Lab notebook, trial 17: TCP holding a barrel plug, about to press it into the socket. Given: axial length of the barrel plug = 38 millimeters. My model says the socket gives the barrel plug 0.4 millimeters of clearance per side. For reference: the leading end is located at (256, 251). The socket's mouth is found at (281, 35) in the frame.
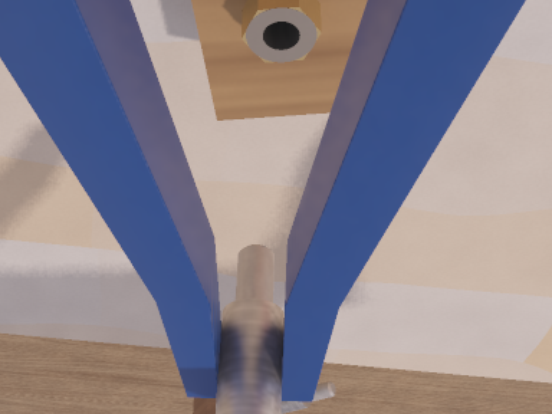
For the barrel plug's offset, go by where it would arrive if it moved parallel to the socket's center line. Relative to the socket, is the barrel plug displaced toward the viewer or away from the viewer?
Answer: Away from the viewer
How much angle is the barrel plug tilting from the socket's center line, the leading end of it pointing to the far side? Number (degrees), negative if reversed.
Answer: 1
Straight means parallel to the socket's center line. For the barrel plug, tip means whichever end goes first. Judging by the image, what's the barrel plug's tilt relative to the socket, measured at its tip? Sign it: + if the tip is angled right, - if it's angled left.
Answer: 2°
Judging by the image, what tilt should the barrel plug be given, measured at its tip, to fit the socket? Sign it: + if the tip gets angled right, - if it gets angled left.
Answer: -2°
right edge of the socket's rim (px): (300, 35)
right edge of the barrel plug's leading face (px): (269, 252)
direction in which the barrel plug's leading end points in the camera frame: [0.04, -0.89, 0.46]
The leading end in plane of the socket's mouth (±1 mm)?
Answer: no
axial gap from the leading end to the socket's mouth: 42.1 mm
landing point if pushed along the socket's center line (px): (257, 43)
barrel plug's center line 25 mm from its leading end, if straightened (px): (255, 403)
